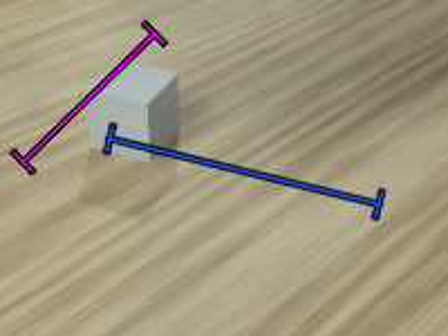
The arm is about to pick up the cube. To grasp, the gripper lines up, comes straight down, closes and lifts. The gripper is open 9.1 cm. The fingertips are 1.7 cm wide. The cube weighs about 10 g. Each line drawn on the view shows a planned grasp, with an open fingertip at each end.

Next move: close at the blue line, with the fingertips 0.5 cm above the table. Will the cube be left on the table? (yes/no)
yes
